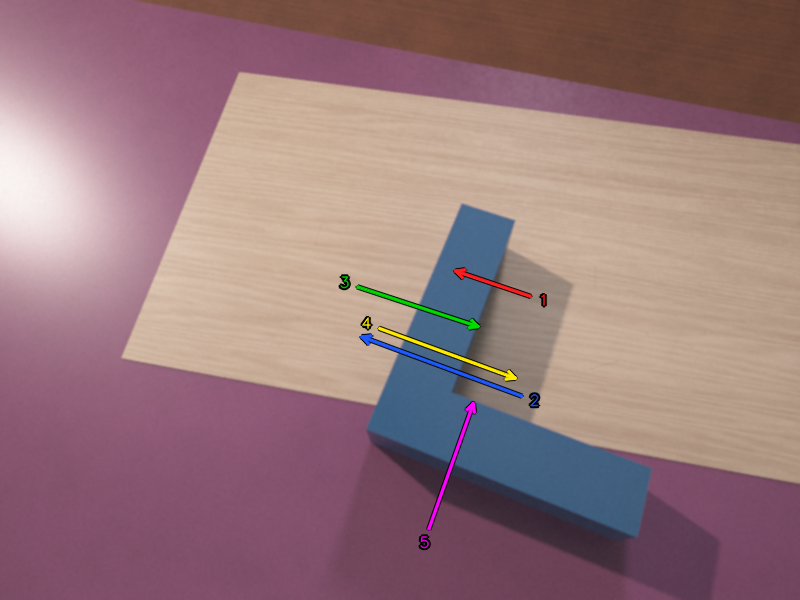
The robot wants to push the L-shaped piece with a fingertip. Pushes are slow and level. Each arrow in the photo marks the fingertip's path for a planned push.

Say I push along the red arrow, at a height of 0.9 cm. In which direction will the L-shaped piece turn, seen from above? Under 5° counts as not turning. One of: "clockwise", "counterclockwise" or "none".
counterclockwise
